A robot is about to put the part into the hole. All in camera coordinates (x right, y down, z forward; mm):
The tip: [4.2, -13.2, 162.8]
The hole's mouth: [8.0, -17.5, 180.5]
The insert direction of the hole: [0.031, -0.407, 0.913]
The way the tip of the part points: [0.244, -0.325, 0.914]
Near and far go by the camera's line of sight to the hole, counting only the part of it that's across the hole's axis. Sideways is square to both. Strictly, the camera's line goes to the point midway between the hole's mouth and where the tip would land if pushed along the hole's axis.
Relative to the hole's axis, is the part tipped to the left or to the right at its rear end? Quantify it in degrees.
Left, 12°
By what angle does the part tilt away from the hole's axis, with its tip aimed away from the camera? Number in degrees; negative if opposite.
5
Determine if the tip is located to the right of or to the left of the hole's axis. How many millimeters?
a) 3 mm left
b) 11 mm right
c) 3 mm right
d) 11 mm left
a
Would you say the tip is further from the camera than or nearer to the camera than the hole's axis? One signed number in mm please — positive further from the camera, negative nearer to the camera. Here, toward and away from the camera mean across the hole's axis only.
-3
